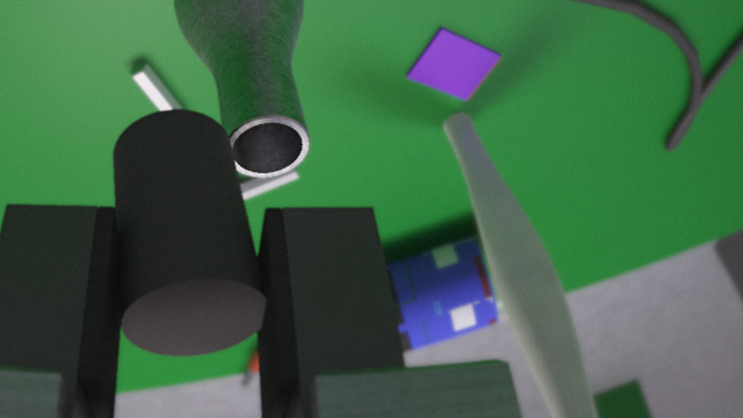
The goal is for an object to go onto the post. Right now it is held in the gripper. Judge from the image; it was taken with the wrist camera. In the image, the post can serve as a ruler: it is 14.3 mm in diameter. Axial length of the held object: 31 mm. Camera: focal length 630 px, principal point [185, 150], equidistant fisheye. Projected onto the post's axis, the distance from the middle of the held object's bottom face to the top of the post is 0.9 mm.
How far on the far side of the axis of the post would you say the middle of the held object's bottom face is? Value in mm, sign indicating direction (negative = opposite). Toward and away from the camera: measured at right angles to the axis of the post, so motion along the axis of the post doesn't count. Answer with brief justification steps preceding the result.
Leading end at [172, 153], post at [267, 148]
Gap along the axis ≈ 0.9 mm
Pushed straight on, it lands at [172, 149]
Its miss has a component of 9.6 px toward the camera
Scale that way ≈ 4.35 px/mm
Offset = 9.6 / 4.35 = 2.2 mm
=> -2.2
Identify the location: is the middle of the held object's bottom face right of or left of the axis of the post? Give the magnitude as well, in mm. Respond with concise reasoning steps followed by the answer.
Leading end at [172, 153], post at [267, 148]
Gap along the axis ≈ 0.9 mm
Pushed straight on, it lands at [172, 149]
Its miss has a component of 95.4 px left
Scale that way ≈ 6.15 px/mm
Offset = 95.4 / 6.15 = 15.5 mm
=> 15.5 mm left
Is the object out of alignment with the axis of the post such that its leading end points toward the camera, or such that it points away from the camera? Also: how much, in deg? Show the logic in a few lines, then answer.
If it were straight, the object would be seen about 45° from end-on
It's seen about 44° from end-on
Its rear end leans 45 - 44 = 1° toward the camera, so its leading end points away from the camera
=> 1° away
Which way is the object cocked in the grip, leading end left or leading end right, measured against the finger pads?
Left
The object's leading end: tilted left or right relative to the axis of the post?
Left
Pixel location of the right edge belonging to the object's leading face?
[230, 144]
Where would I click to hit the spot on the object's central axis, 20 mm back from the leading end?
[185, 252]
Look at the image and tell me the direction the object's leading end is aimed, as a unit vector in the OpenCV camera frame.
[-0.11, -0.68, 0.72]
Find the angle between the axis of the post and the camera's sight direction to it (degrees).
46
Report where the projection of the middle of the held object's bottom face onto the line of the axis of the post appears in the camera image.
[268, 152]
